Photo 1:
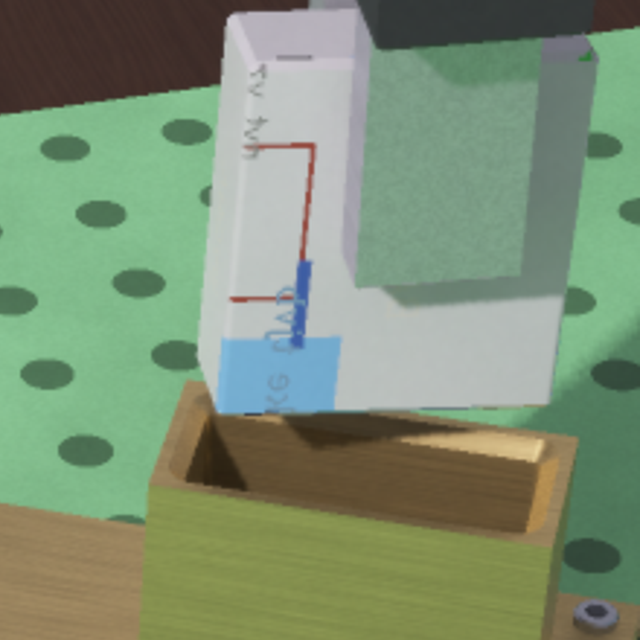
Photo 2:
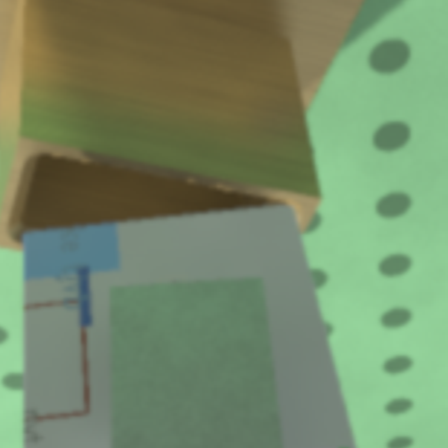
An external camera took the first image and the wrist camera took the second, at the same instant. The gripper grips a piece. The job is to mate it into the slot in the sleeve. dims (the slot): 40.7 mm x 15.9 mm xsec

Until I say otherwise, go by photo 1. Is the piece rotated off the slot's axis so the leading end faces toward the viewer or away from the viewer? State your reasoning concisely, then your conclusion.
If it were straight, the piece would be seen about 55° from end-on
It's seen about 61° from end-on
Its back end leans 61 - 55 = 6° away from the viewer, so its leading end points toward the viewer
Final answer: Toward
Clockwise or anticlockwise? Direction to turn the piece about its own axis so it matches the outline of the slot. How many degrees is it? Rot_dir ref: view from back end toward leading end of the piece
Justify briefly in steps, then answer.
Across its leading end, its midline runs from (213, 389) to (528, 380)
Matched to the slot, that would run from (213, 361) to (532, 408)
So it's rolled about 21° anticlockwise
Final answer: 21° clockwise
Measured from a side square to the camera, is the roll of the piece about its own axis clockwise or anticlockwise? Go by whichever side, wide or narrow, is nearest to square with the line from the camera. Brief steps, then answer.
Across its leading end, its midline runs from (213, 389) to (528, 380)
Square to the camera, that would run from (211, 369) to (533, 400)
So it's rolled about 15° anticlockwise
Final answer: Anticlockwise
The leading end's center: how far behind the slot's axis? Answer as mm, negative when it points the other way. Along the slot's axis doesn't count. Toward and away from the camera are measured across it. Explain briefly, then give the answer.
Photo 1: leading end at (371, 384), slot at (363, 460)
Photo 2: leading end at (161, 253), slot at (154, 223)
Let g be the gap along the axis, d the offset away from photo 1's camera, and s the offset to the right in photo 1
s ≈ 0.0 mm
In photo 1 it looks 9.2 mm out along the axis: 0.81 g + 0.59 d = 9.2
In photo 2 it looks 4.6 mm out along the axis: 0.7 g - 0.69 d + 0.17 s = 4.6
Solving: g = 9.3 mm, d = 2.8 mm
Final answer: +2.8
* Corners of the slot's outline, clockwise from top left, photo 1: (209, 399), (544, 449), (525, 525), (183, 472)
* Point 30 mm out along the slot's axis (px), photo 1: (384, 255)
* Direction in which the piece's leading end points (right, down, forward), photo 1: [0.04, 0.85, 0.53]
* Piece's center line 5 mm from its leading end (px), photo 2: (164, 275)
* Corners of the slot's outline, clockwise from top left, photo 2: (38, 160), (292, 211), (255, 277), (17, 234)
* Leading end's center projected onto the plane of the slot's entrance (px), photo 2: (158, 209)
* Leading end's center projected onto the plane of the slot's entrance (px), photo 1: (364, 447)
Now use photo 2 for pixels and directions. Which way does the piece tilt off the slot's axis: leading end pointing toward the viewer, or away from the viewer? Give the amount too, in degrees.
5° away
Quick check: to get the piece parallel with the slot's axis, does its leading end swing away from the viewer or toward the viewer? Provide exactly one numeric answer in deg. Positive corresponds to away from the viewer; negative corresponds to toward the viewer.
-5
